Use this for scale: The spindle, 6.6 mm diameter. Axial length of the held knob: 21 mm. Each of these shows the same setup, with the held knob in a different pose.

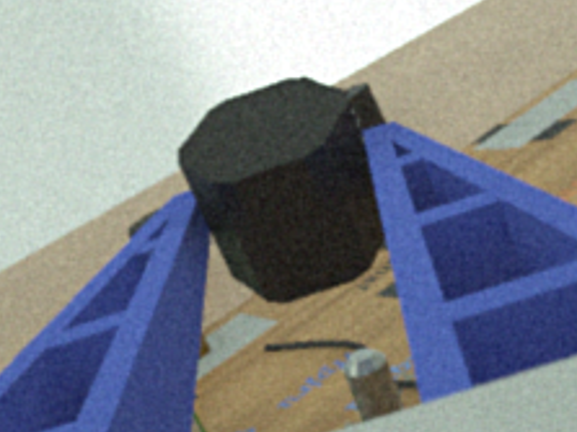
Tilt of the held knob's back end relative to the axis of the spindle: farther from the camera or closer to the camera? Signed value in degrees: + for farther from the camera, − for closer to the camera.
-14

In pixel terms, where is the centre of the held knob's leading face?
(312, 245)

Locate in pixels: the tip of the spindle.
(361, 354)

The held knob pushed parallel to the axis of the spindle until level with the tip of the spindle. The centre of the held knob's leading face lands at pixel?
(349, 346)

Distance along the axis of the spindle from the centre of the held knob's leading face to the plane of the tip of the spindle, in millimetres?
17 mm

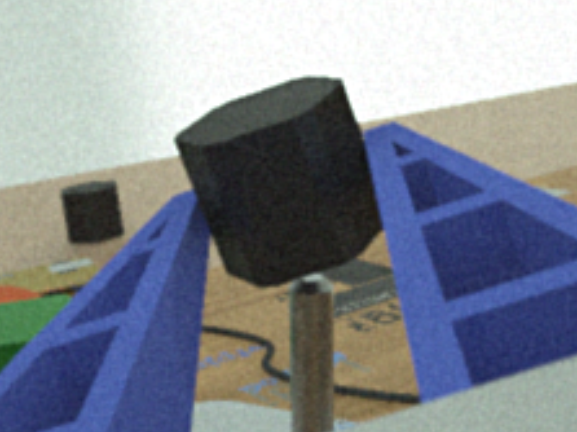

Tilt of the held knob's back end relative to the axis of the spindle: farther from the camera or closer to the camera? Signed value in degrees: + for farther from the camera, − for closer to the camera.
-5

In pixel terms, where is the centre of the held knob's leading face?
(309, 245)

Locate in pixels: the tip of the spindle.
(310, 276)

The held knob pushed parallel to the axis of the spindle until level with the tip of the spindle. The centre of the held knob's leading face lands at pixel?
(309, 286)

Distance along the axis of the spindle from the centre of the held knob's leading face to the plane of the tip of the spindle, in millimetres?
6 mm

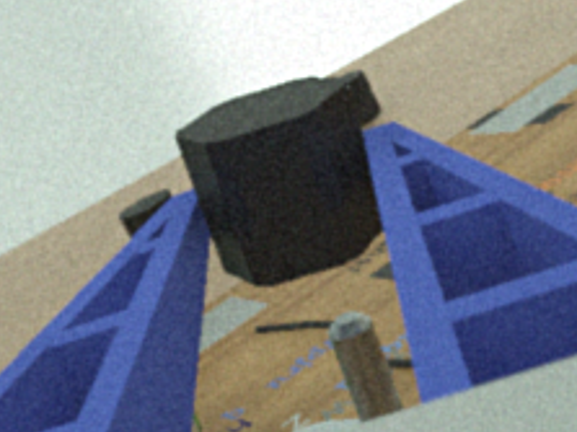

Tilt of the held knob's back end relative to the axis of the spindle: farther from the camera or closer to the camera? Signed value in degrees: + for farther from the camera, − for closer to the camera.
0

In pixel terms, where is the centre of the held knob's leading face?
(307, 245)

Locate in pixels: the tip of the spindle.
(346, 317)

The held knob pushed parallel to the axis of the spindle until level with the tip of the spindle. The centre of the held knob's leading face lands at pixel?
(332, 311)

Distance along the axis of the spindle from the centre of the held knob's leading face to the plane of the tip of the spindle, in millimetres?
11 mm

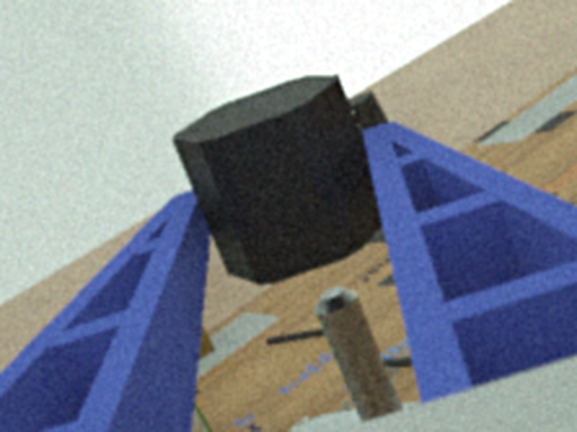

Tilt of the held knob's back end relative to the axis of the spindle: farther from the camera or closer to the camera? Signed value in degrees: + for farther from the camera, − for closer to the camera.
0

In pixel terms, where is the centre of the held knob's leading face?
(310, 244)

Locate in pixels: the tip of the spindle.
(331, 292)

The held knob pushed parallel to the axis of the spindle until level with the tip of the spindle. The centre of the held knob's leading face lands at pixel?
(332, 297)

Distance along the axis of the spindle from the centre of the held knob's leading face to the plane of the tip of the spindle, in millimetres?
9 mm

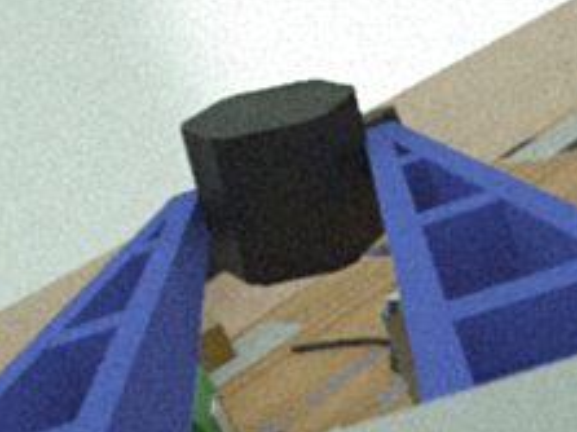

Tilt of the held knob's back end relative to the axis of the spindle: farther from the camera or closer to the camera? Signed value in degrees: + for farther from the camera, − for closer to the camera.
-5

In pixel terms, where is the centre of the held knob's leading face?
(301, 247)

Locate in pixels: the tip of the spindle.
(397, 294)

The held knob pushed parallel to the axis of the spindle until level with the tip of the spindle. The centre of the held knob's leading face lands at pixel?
(327, 315)

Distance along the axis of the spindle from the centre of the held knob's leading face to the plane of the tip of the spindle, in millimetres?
11 mm

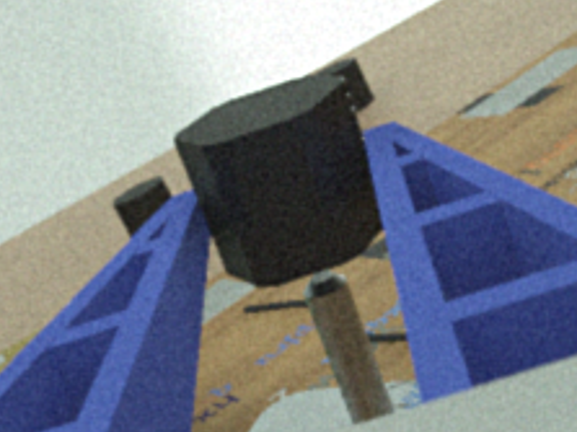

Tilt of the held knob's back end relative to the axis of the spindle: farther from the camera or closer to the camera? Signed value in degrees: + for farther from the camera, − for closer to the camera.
0

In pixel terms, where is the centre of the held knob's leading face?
(309, 245)

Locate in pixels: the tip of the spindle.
(321, 276)

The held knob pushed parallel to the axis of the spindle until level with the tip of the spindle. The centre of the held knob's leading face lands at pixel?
(321, 276)

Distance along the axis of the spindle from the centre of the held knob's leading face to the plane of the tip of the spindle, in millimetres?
5 mm

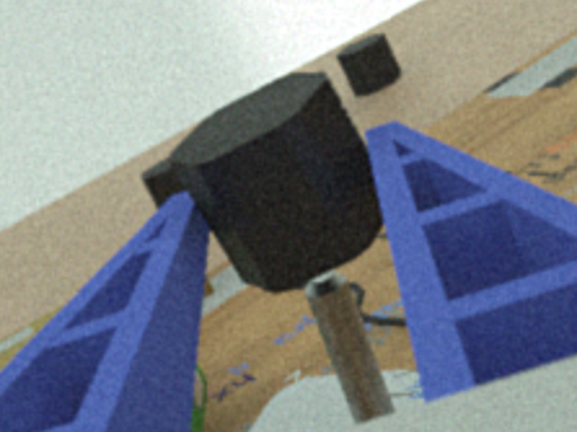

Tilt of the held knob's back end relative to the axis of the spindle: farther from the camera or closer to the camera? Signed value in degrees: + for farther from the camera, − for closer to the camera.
-1

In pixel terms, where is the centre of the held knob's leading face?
(319, 241)

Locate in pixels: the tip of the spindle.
(322, 276)

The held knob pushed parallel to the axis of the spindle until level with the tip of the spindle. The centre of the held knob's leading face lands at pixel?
(335, 283)

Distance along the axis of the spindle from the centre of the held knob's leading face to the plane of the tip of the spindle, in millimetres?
7 mm

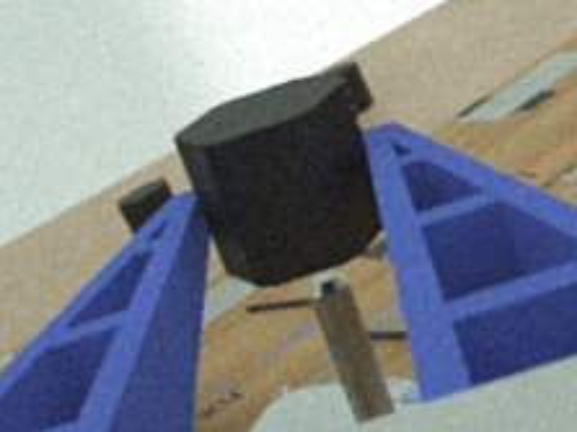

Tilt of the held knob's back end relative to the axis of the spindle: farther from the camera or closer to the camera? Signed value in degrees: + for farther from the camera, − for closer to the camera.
0

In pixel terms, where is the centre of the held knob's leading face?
(309, 245)

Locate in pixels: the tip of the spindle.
(324, 277)

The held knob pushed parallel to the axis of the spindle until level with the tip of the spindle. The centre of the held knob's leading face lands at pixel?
(328, 297)

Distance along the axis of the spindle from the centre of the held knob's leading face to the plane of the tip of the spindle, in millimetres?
9 mm
